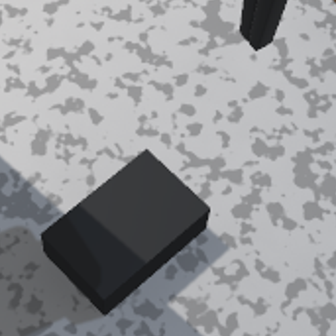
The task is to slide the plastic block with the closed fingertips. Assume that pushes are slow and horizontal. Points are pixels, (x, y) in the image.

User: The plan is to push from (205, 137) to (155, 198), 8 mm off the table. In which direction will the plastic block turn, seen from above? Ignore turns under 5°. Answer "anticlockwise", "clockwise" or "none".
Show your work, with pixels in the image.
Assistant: In the image, it goes mostly down.
The center of mass is at (126, 231).
The push's line passes through the center of mass.
Pushing down, through the center of mass, slides it with almost no turn.
Answer: none
